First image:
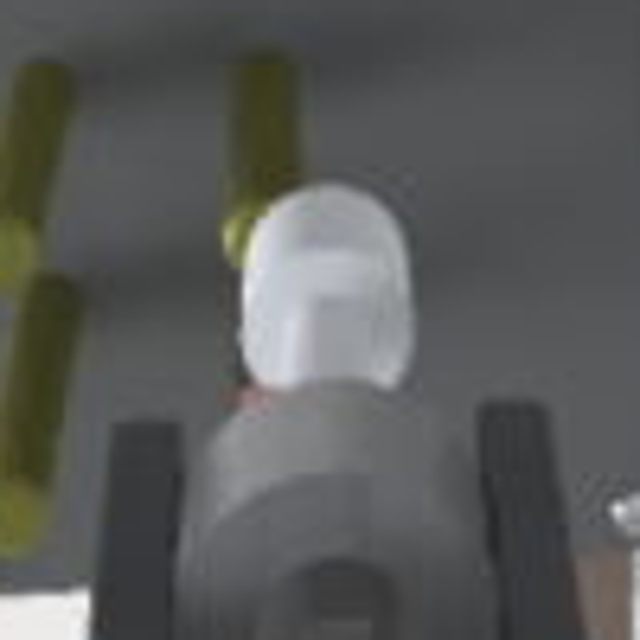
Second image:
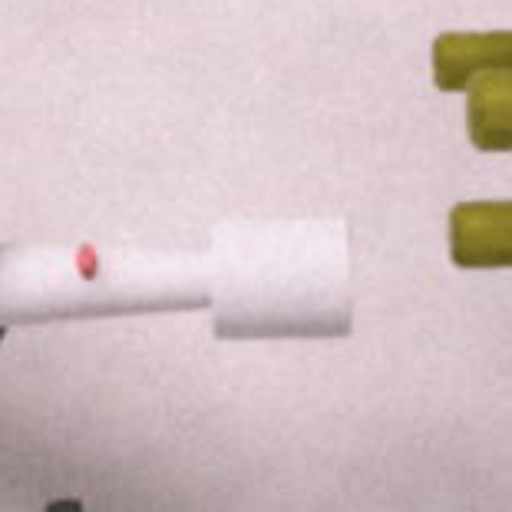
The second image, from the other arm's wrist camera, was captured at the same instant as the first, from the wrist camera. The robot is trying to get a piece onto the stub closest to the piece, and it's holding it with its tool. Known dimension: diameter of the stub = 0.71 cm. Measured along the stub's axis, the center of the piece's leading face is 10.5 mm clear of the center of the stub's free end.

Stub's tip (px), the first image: (266, 243)
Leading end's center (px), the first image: (325, 263)
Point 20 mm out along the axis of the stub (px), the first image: (267, 336)
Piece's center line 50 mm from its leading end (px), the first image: (334, 573)
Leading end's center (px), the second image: (349, 276)
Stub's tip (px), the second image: (450, 235)
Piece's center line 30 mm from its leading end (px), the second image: (63, 283)
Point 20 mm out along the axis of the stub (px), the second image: (257, 242)
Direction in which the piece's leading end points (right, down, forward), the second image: [1.00, -0.02, 0.05]
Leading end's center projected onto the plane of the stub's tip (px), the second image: (448, 272)
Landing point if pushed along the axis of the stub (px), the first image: (321, 217)
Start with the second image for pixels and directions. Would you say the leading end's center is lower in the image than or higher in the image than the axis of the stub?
Lower
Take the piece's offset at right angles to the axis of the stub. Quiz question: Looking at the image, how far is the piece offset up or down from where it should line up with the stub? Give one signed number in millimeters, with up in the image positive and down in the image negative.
-3.8 mm
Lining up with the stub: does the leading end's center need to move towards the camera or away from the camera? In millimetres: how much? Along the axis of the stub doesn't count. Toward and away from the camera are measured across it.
Towards, 3.3 mm
